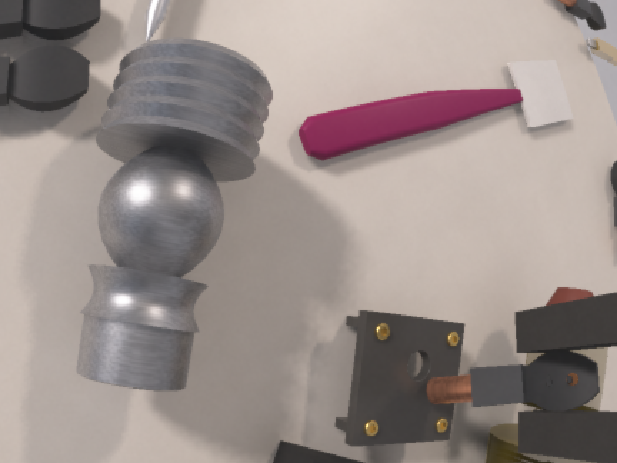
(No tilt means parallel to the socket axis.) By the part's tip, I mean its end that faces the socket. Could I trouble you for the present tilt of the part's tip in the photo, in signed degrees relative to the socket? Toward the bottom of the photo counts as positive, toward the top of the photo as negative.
+16°

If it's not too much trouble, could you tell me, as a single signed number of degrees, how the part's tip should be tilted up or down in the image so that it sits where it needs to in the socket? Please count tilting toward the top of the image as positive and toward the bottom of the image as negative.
+16°

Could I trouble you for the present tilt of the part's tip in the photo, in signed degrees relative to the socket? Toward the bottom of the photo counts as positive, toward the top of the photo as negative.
+16°

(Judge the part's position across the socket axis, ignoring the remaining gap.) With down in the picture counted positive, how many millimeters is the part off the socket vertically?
6.6 mm

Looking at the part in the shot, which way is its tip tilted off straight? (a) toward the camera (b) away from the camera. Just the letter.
a

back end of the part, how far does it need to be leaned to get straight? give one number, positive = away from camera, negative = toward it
-13°

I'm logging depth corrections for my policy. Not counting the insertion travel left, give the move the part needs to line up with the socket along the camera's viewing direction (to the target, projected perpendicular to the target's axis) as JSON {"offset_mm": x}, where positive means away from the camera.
{"offset_mm": -6.3}

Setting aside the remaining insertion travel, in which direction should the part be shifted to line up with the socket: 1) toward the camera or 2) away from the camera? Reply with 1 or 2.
1
